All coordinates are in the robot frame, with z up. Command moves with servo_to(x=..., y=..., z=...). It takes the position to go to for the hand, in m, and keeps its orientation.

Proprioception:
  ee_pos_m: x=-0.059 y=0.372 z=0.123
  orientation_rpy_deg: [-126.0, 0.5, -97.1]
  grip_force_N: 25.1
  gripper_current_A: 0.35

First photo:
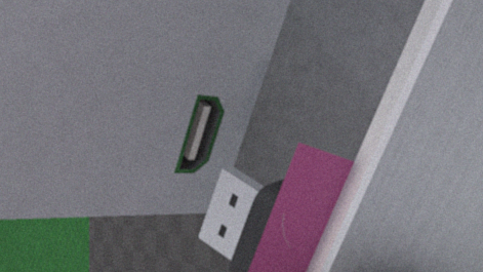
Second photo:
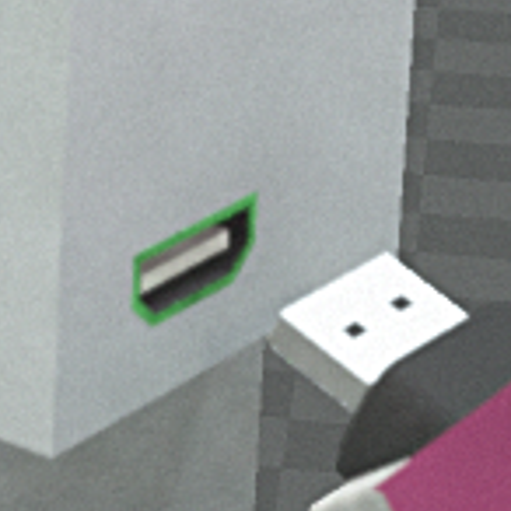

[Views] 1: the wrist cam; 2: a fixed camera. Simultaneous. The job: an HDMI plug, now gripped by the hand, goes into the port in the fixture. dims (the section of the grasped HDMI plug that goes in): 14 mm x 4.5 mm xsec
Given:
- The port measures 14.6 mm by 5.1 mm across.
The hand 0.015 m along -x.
servo_to(x=-0.074, y=0.372, z=0.123)
